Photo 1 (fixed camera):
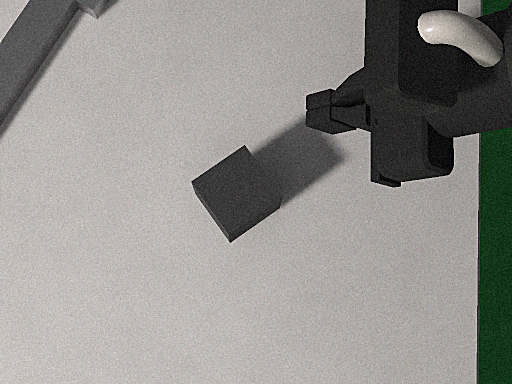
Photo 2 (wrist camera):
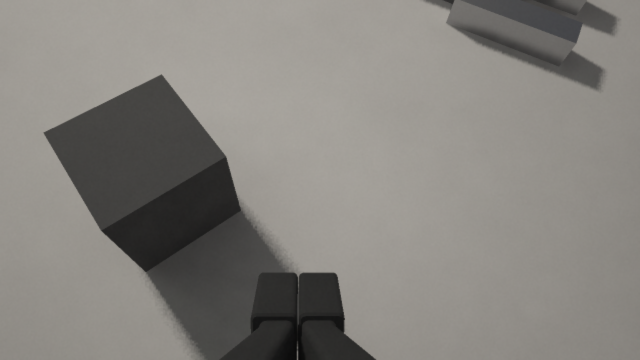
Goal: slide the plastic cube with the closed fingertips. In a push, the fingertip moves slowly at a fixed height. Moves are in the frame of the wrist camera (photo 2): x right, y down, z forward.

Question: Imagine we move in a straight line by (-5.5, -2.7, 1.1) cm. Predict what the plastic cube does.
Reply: It slides, and turns clockwise by about 35° (seen from above).

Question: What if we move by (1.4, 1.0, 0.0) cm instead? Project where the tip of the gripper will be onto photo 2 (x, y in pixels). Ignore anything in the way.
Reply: (353, 354)
